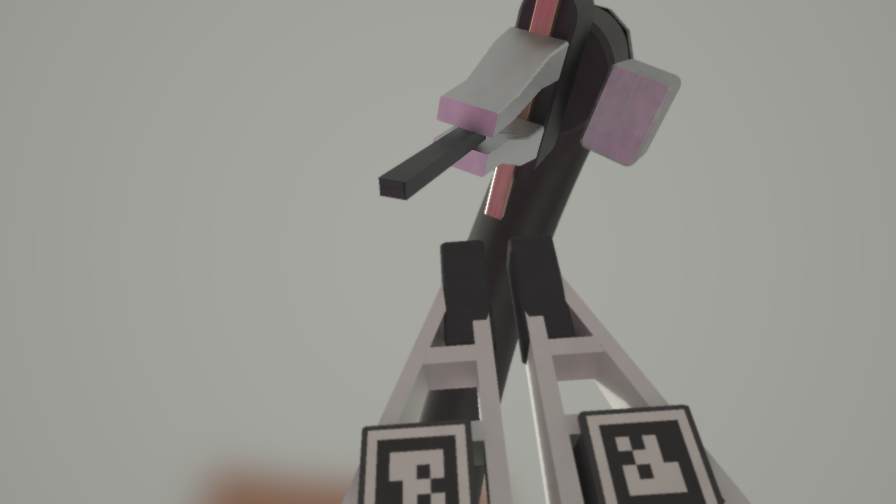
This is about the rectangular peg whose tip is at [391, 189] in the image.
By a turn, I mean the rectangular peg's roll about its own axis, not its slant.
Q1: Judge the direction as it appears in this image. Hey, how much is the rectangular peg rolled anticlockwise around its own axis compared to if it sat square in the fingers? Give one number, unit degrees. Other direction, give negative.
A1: +11

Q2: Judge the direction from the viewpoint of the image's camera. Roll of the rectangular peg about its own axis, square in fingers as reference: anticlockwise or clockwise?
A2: anticlockwise
